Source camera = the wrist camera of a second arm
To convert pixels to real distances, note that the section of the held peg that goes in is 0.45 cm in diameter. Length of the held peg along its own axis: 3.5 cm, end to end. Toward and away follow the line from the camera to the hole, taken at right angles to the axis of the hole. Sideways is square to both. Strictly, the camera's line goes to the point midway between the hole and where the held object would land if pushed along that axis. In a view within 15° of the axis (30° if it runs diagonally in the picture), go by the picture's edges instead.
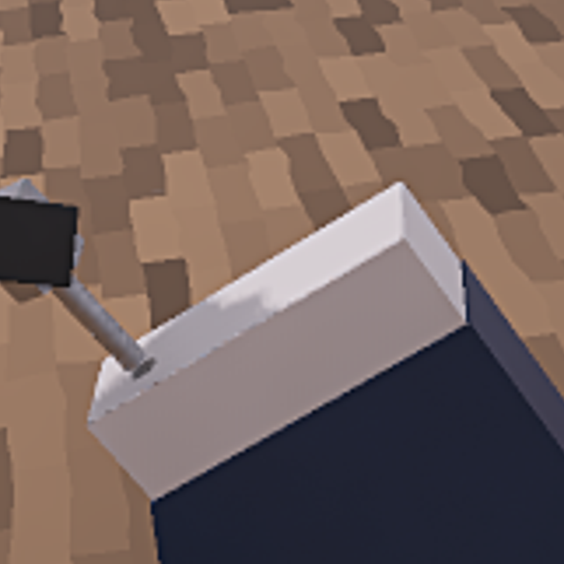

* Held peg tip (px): [135, 361]
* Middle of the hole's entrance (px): [143, 368]
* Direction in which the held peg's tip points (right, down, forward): [0.60, 0.69, 0.41]
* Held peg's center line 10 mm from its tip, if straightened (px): [97, 317]
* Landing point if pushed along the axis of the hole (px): [142, 369]
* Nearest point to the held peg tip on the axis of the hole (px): [136, 360]
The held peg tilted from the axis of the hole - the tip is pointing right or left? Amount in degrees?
2° right
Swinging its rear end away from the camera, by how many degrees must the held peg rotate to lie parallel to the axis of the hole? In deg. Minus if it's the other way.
-1
